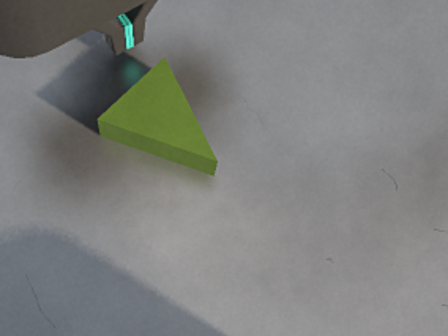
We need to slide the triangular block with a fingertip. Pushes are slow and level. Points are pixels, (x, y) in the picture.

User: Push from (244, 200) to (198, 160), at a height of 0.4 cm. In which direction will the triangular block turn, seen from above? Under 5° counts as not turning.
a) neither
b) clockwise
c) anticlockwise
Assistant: a
